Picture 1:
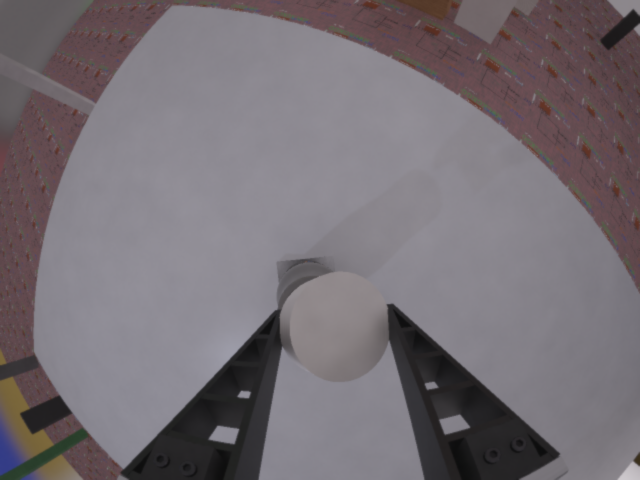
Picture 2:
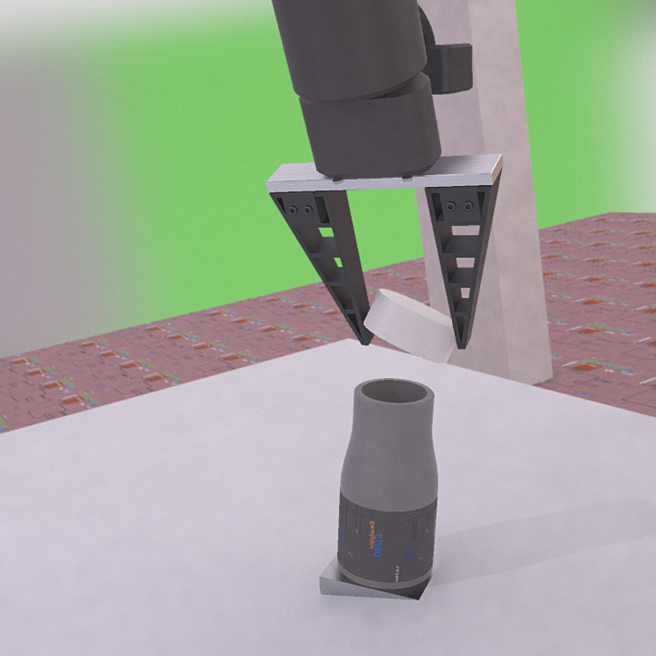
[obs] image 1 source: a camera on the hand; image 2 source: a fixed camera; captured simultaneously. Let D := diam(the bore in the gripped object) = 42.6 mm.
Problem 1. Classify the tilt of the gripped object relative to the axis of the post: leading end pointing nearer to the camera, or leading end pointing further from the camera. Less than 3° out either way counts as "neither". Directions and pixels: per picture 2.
nearer

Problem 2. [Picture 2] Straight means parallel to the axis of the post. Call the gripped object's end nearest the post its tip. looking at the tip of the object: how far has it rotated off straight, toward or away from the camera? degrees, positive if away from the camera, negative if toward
-7°

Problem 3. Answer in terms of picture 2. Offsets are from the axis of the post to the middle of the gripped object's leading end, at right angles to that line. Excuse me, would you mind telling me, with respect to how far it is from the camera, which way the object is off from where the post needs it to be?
Too near the camera

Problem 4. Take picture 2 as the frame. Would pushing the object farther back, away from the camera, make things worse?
No

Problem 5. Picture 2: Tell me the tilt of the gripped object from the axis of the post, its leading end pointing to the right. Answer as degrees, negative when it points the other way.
-22

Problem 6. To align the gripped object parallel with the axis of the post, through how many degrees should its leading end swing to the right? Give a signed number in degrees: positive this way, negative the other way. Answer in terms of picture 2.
+22
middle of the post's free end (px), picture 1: (313, 311)
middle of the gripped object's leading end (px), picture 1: (326, 326)
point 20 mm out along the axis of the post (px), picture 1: (315, 320)
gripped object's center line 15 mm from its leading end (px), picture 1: (340, 326)
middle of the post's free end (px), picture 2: (394, 391)
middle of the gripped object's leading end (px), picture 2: (404, 342)
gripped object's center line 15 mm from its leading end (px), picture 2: (417, 316)
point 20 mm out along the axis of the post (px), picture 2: (396, 354)
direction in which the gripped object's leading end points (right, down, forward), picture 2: [-0.41, 0.89, 0.19]
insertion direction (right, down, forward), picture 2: [-0.03, 0.96, 0.29]
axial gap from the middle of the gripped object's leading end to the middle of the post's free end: 27.6 mm
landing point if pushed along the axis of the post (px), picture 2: (401, 393)
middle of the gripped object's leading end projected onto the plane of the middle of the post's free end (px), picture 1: (321, 312)

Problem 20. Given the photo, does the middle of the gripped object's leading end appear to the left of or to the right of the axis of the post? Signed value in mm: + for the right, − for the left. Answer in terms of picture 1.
+4.7
